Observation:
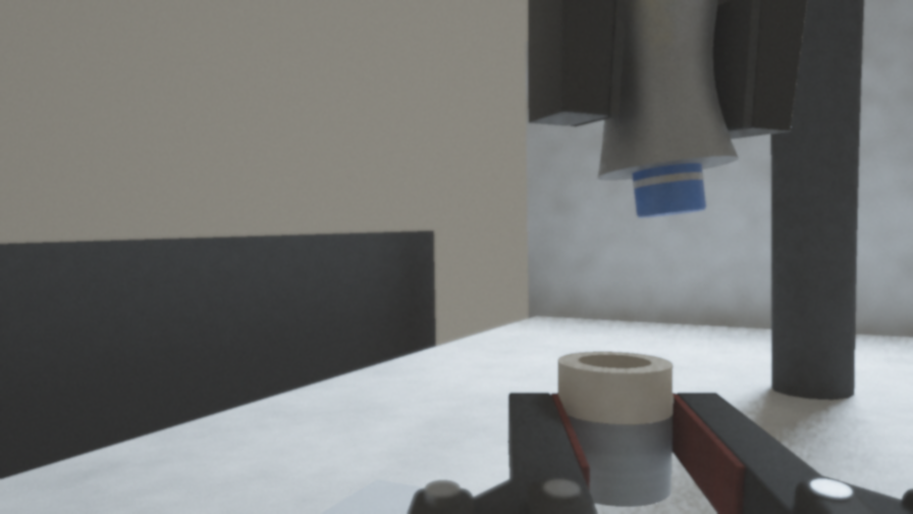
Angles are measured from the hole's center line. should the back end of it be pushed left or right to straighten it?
right

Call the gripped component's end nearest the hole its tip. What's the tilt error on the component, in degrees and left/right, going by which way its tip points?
7° right

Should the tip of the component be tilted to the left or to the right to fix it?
The tip should be tilted to the left.

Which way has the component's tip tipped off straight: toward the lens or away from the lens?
Toward the lens, by 2°.

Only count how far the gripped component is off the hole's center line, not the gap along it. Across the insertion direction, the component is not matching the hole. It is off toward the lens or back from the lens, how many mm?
Toward the lens, 3.9 mm.

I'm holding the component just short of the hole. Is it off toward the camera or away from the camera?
It's off toward the camera.

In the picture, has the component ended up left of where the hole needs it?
No

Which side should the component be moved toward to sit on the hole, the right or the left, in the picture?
left

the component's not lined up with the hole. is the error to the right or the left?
to the right
